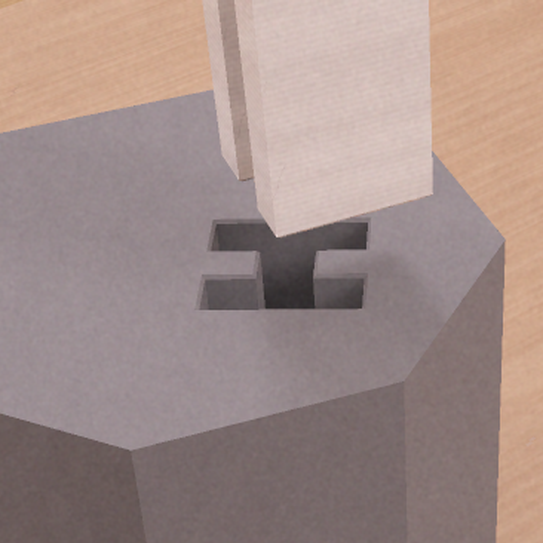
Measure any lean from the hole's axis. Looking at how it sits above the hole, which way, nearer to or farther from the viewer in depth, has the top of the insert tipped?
Toward the viewer
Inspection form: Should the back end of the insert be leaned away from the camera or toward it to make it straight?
The back end should be leaned 3° away from the camera.
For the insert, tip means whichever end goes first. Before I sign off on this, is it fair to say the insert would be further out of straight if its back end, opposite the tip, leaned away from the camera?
No
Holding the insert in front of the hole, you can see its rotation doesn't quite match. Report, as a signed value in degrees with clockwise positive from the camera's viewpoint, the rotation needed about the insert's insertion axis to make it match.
+24 degrees
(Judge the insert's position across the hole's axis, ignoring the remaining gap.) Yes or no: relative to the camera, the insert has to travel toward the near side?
No
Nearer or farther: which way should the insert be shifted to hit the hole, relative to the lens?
Farther
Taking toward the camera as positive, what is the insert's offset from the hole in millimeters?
2 mm
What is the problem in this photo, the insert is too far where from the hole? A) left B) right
B
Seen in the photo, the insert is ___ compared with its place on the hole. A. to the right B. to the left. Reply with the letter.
A
